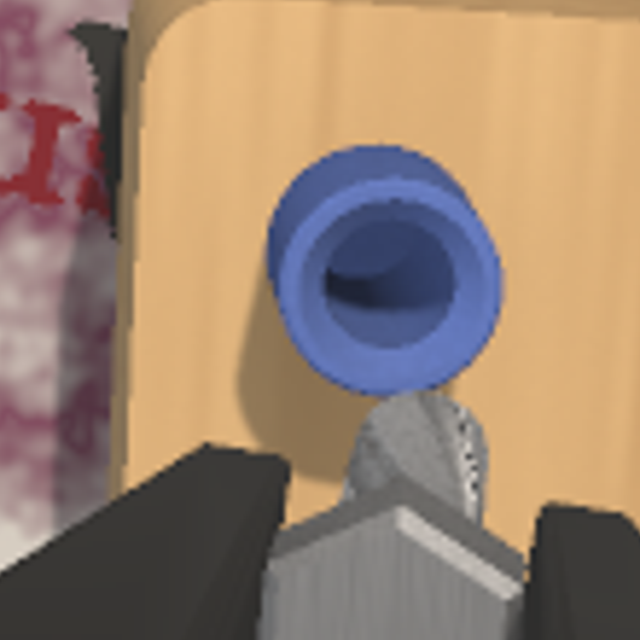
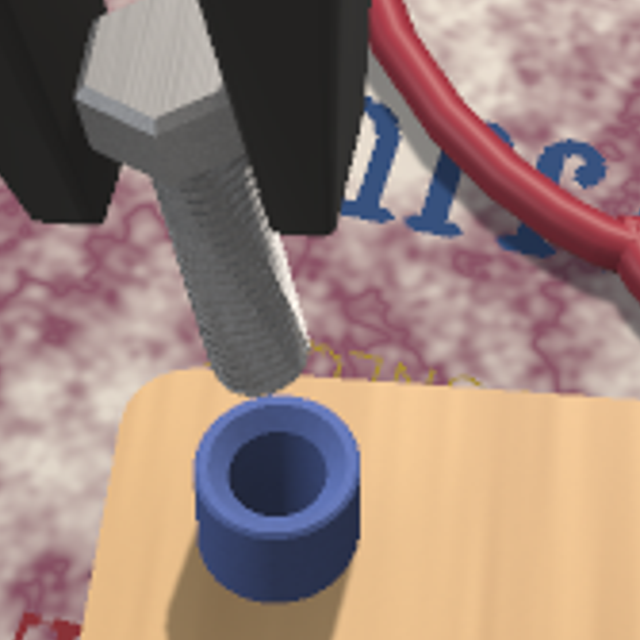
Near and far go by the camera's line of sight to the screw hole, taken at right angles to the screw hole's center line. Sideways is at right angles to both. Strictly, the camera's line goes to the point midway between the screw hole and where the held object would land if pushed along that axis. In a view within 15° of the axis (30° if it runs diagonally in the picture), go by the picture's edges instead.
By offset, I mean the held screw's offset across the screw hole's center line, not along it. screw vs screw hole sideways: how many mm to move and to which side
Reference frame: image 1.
2.3 mm, right
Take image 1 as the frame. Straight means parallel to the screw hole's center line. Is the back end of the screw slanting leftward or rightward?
It slants leftward.
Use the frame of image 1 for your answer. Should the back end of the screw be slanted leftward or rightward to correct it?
It should be slanted rightward.
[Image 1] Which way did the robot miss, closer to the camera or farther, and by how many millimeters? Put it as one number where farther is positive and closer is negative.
+3.6 mm
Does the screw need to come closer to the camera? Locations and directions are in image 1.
Yes.
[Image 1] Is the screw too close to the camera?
No.
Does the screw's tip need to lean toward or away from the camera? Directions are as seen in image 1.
It needs to lean toward the camera.
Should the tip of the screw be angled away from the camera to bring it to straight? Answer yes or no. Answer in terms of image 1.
no
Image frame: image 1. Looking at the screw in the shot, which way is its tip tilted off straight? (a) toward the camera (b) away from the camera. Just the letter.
b
